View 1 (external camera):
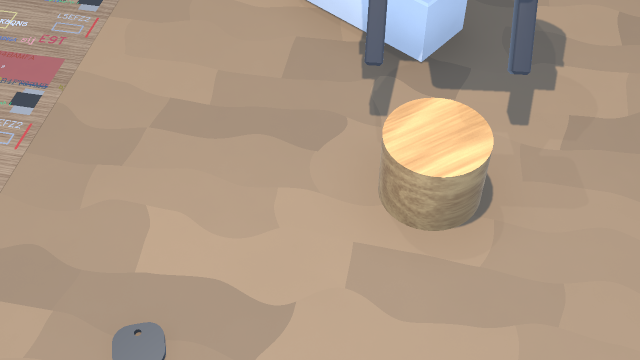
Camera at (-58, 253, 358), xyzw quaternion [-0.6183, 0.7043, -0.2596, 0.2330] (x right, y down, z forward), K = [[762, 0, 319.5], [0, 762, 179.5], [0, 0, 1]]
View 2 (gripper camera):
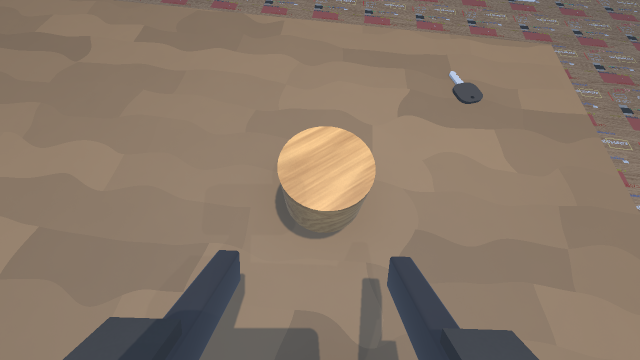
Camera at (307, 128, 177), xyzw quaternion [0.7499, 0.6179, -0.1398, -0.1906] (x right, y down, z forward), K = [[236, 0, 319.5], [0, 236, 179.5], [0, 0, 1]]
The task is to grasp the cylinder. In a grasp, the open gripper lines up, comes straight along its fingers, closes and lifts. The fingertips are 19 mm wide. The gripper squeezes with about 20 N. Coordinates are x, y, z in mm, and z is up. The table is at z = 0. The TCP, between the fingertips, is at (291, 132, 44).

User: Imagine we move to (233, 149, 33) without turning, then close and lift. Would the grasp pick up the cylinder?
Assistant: Yes

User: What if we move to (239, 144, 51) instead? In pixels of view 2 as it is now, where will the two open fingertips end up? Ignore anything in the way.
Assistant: (253, 171) and (381, 176)

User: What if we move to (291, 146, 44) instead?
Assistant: (266, 259) and (411, 264)
